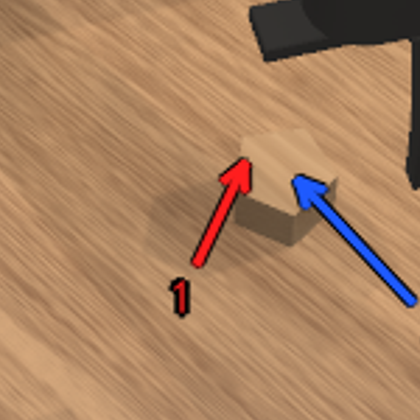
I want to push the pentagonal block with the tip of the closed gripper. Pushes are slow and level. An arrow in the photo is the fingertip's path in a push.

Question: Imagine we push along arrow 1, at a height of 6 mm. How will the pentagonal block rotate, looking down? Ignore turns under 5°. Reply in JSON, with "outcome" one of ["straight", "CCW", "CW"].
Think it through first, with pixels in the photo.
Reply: The push goes from (197, 262) to (244, 164).
In the photo, it goes mostly up.
The center of mass is at (281, 185). Projected to the push's height, it's at (281, 193).
The push's line passes left of the center of mass.
Pushing up, left of the center of mass, turns it clockwise.
Answer: {"outcome": "CW"}
